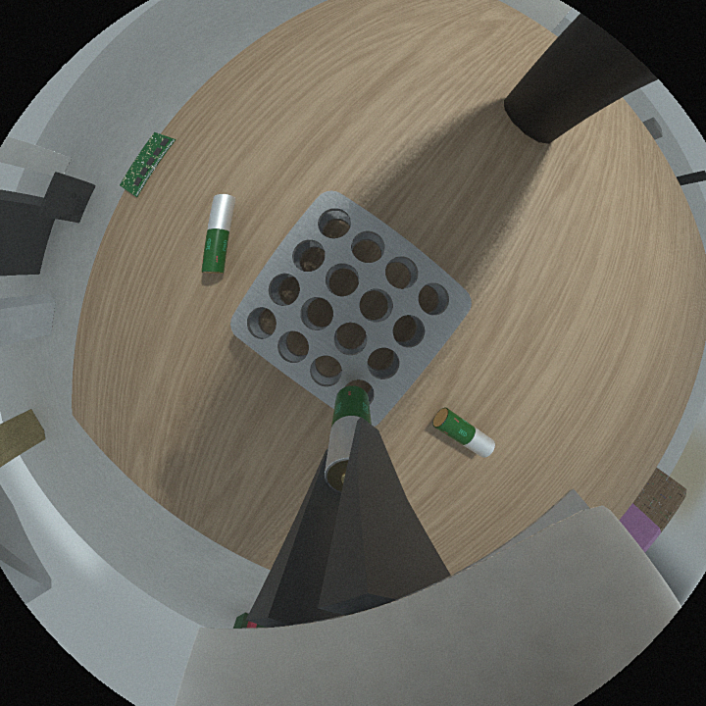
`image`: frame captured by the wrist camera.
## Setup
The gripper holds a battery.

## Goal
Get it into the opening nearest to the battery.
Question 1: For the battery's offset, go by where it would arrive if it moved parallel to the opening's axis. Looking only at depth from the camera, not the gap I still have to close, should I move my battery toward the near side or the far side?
Toward the far side.
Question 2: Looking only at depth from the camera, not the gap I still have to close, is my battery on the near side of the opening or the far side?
It's on the near side.
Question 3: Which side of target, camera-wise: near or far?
Near.
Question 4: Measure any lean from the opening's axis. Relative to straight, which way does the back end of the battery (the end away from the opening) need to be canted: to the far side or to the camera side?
Camera side
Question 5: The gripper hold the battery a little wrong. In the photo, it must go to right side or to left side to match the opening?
Right side
